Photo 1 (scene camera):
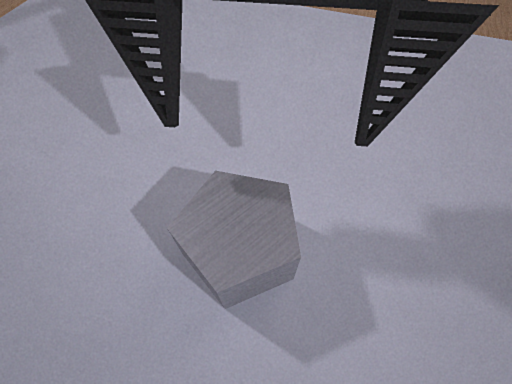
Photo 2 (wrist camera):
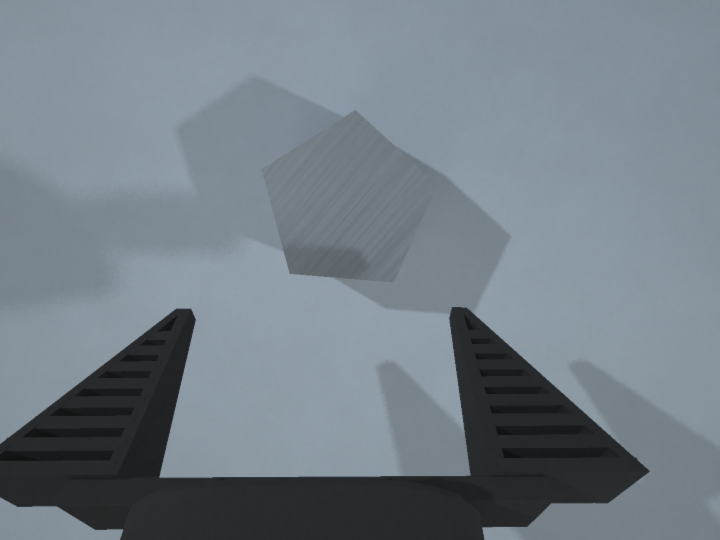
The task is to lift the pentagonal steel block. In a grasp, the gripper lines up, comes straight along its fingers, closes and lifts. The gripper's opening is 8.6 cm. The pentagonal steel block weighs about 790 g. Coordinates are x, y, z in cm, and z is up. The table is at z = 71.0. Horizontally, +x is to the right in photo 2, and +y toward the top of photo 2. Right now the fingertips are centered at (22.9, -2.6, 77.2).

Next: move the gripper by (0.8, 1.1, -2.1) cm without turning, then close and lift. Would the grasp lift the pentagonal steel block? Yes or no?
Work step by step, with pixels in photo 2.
Open fingertips: (233, 270) and (462, 269)
Their height above the table: 4.1 cm
Way in: clear.
Between the pads: nothing. They close 0.6 cm short of it.
Answer: No

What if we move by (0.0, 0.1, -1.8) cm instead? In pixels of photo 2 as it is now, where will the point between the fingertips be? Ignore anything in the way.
(325, 296)

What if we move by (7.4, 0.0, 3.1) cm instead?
(588, 347)

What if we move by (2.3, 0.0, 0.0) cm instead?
(389, 313)

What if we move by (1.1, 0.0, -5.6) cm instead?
(355, 277)

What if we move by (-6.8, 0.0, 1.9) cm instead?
(84, 333)

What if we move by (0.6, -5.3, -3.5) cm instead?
(344, 406)

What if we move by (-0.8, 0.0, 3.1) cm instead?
(283, 347)
